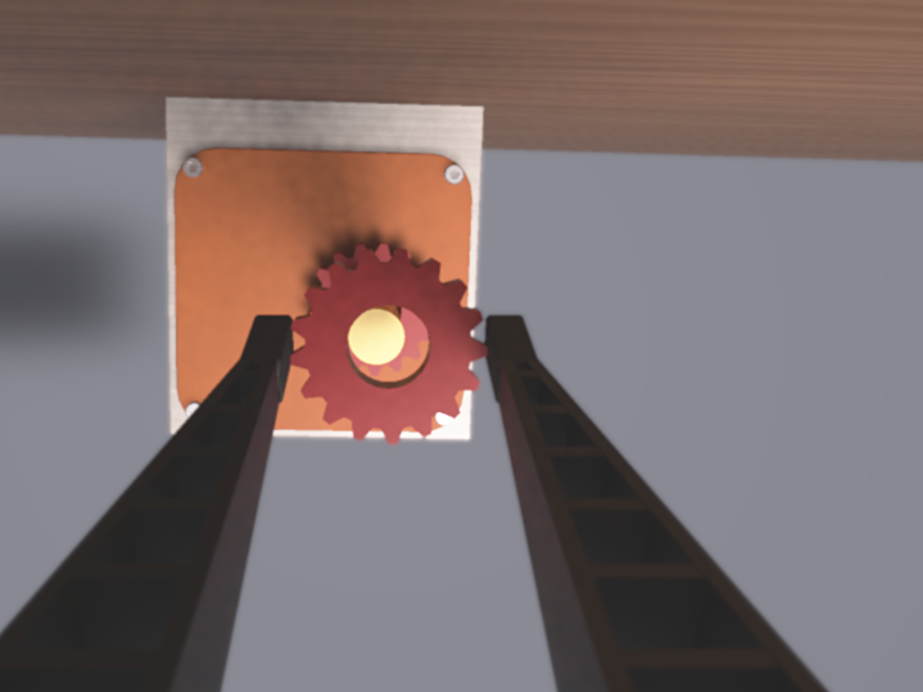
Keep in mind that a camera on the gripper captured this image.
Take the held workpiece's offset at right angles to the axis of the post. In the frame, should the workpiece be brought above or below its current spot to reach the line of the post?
Below
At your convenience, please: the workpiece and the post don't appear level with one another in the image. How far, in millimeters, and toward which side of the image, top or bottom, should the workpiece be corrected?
Toward the bottom, 4.0 mm
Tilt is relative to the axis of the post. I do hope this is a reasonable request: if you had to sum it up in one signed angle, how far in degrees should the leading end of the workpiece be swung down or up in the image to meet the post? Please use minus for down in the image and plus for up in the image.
+3.2°
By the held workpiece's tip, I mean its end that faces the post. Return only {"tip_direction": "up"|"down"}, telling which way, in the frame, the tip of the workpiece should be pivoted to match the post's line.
{"tip_direction": "up"}
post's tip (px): (376, 336)
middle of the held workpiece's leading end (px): (388, 341)
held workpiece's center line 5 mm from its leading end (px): (388, 345)
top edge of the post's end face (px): (376, 309)
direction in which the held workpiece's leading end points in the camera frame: [0.00, -0.11, 0.99]
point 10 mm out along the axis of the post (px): (377, 344)
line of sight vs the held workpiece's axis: 6.8 degrees
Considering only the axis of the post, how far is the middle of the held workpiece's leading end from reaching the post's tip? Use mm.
Hard to tell when looking along the axis: about 16 to 37 mm. A look from the side would help.
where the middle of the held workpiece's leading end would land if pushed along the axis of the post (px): (384, 319)
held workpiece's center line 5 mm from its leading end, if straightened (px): (389, 346)
